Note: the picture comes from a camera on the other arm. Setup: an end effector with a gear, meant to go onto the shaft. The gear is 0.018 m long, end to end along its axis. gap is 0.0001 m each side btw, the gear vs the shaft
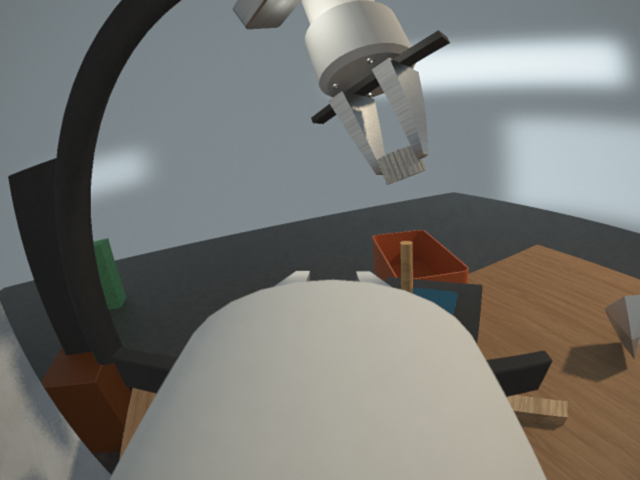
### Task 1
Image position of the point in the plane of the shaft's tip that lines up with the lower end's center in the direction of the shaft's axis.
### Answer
(409, 241)
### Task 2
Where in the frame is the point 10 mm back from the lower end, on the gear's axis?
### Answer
(401, 163)
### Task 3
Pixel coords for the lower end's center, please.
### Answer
(406, 177)
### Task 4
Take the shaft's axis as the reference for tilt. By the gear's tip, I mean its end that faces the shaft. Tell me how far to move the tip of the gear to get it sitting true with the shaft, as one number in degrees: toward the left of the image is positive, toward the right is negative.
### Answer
17.9°
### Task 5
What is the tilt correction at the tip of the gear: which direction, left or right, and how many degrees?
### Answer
Left, 17.9°
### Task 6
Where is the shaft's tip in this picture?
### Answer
(406, 242)
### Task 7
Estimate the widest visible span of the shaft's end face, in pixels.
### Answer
12
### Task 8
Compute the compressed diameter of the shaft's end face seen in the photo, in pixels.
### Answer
4
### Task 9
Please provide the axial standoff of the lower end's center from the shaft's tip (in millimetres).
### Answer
45.1
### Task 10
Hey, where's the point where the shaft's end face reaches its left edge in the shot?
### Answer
(400, 242)
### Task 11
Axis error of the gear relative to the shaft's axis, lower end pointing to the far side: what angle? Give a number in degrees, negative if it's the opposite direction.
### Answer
-7.8
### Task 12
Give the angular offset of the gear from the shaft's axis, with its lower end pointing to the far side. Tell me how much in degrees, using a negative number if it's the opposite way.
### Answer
-7.8
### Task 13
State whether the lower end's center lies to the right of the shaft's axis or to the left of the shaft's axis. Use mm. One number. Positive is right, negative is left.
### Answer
2.4
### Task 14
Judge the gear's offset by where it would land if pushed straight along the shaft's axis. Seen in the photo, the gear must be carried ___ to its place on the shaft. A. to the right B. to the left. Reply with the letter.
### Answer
B
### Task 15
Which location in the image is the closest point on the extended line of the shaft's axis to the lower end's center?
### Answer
(403, 178)
